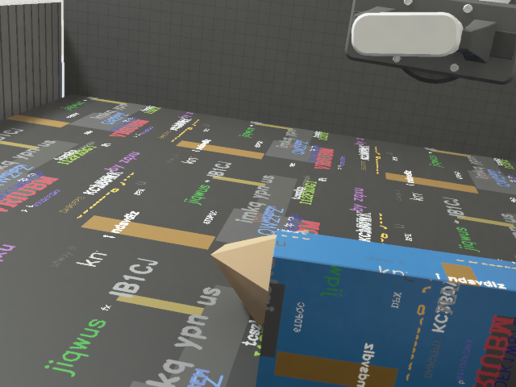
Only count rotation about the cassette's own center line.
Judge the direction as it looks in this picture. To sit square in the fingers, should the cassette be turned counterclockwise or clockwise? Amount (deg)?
8° clockwise

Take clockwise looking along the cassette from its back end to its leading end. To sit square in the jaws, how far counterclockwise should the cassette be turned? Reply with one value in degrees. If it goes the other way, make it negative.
8

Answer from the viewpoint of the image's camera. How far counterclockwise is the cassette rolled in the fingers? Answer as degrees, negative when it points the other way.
8
